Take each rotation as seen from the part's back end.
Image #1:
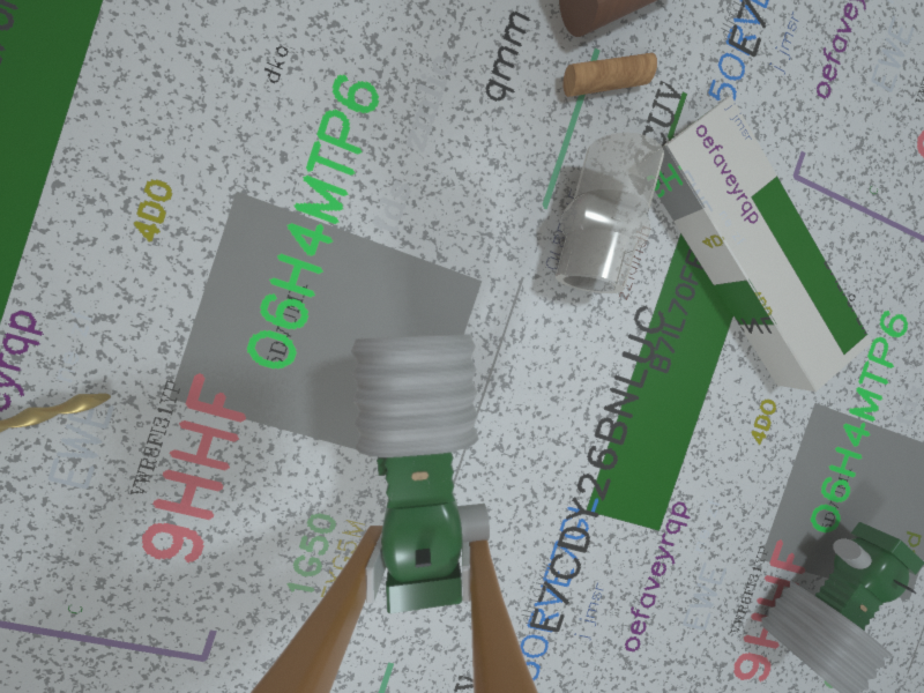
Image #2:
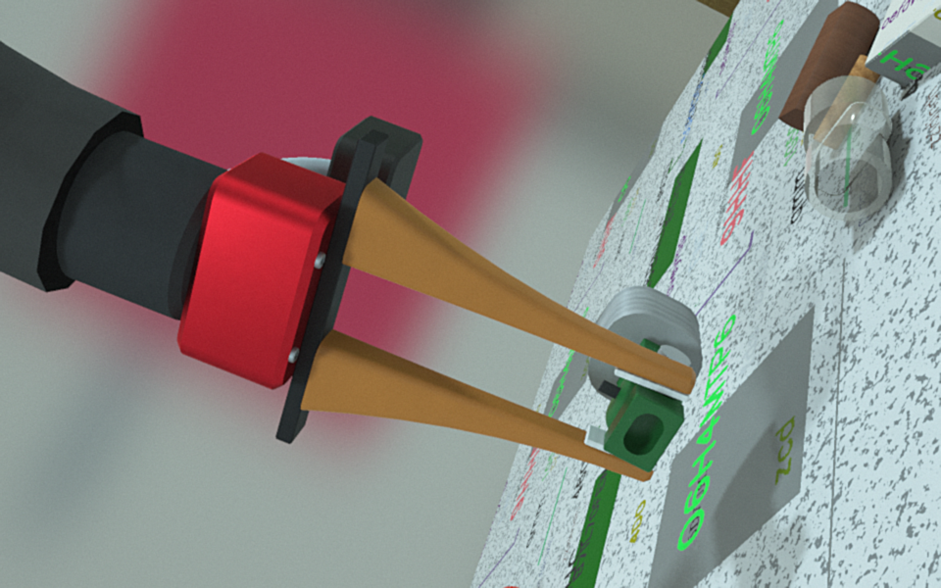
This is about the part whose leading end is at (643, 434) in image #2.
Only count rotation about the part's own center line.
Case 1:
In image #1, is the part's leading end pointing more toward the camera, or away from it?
Away

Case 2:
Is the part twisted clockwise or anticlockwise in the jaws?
Anticlockwise

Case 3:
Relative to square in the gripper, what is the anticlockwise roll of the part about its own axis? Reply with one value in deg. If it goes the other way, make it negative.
+7.6
